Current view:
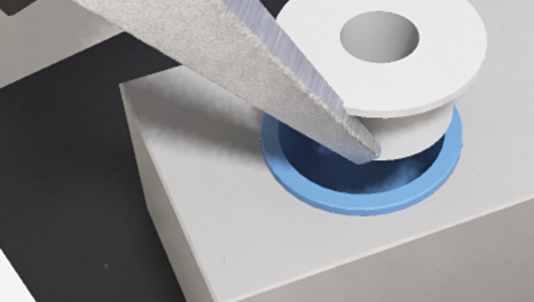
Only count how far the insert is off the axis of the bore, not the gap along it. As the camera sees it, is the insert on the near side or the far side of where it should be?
the far side
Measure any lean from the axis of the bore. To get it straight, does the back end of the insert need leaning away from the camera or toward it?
Toward the camera
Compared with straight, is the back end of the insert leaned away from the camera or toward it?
Away from the camera
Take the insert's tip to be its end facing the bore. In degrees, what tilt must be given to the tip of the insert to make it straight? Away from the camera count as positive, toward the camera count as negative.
+4°
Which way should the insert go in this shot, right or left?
It should go left.
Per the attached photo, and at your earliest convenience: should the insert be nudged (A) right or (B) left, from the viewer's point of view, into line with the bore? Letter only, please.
B
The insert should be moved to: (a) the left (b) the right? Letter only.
a
